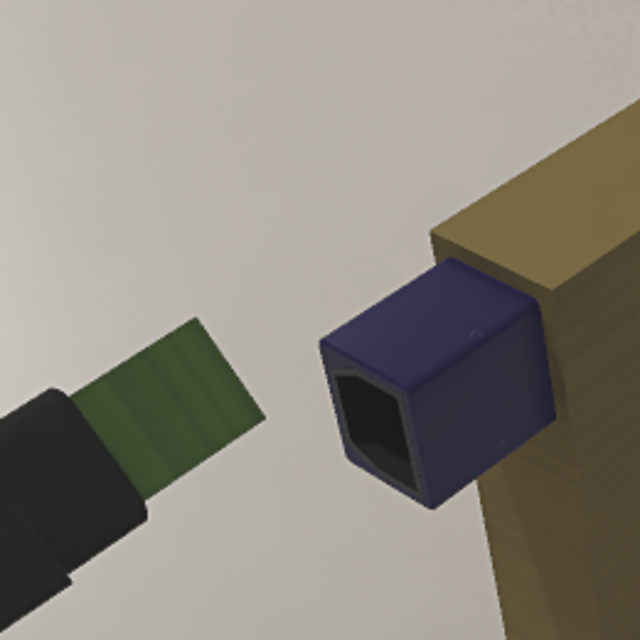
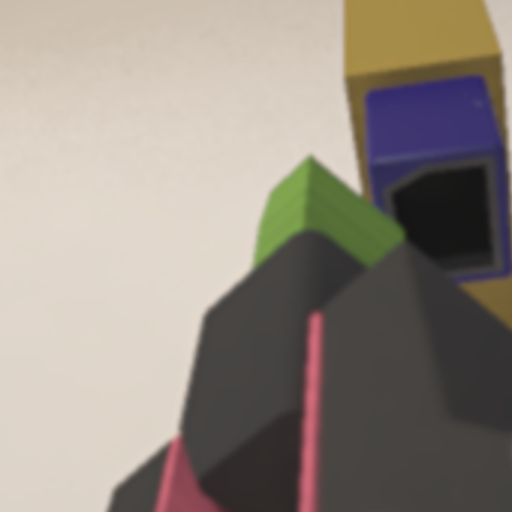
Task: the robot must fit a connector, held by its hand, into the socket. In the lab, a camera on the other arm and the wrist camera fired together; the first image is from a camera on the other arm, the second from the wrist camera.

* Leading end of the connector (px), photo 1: (217, 375)
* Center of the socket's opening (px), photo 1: (375, 427)
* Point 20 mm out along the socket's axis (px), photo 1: (238, 521)
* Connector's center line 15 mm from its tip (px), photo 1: (107, 447)
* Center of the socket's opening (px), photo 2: (442, 222)
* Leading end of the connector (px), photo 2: (323, 221)
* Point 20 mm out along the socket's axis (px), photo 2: (457, 320)
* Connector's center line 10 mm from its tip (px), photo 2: (319, 275)
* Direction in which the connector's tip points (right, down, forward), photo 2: [0.10, -0.56, 0.82]
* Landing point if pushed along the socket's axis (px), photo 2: (325, 176)
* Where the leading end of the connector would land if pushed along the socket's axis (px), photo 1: (288, 330)

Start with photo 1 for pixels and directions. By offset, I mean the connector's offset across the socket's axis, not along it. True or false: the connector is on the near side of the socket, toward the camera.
False

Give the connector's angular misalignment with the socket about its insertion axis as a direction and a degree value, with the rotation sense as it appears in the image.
anticlockwise 38 deg

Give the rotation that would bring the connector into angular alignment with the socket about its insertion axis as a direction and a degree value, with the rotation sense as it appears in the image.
clockwise 38 deg

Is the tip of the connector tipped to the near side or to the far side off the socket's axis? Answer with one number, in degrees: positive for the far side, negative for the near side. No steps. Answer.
-3
